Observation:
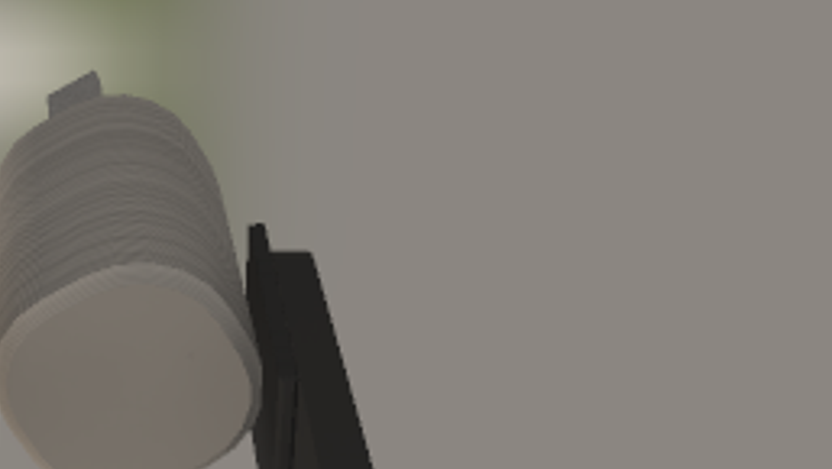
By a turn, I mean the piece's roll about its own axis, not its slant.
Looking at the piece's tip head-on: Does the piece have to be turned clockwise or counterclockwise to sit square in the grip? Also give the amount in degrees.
30 degrees counterclockwise

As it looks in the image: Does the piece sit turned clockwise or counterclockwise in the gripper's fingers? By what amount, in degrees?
30 degrees counterclockwise

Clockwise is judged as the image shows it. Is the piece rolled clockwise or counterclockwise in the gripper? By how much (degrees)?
30 degrees counterclockwise
